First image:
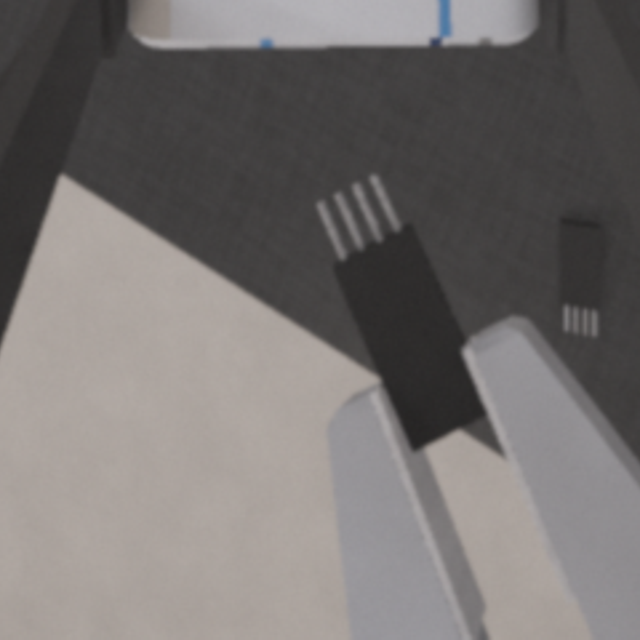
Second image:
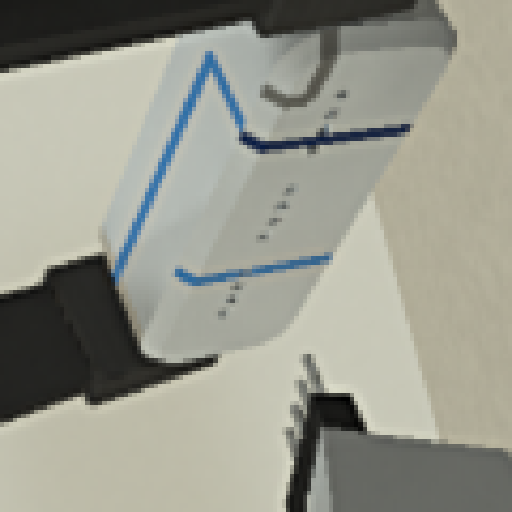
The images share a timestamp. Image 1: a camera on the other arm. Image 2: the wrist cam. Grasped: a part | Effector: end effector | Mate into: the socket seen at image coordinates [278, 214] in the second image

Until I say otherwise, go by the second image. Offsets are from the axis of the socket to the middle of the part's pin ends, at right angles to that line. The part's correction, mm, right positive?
5 mm

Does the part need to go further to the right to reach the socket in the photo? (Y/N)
Y

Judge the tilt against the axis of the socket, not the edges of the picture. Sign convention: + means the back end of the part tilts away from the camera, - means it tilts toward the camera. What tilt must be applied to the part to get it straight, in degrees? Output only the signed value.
+31.0

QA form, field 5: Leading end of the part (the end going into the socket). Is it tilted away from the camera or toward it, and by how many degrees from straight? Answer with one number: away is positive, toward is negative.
31.0°

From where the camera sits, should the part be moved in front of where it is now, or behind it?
behind

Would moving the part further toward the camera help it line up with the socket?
No
